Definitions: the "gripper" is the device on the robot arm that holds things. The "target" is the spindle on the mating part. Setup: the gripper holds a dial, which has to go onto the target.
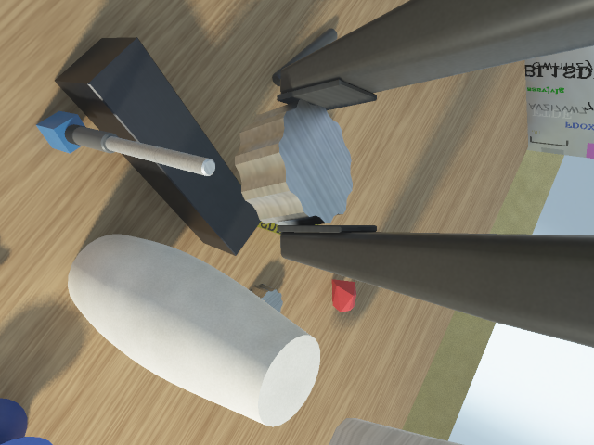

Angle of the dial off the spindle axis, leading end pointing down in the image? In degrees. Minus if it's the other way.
20
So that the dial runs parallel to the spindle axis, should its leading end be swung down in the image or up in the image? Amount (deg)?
Up, 20 degrees
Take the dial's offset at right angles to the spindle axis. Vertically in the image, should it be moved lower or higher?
Lower
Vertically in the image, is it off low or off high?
High
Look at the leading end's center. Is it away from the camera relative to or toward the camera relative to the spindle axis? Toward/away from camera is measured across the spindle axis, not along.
Toward
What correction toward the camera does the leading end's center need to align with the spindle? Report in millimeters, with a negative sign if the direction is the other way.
-1
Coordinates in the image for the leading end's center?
[277, 171]
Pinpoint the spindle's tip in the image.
[209, 167]
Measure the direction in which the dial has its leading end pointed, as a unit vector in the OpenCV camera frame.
[-0.78, 0.12, 0.61]
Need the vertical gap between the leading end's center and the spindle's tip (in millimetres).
29 mm
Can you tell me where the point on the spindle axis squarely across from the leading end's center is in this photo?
[276, 184]
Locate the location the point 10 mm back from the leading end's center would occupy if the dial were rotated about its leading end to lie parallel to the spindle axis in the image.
[304, 178]
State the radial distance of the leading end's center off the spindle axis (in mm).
4 mm
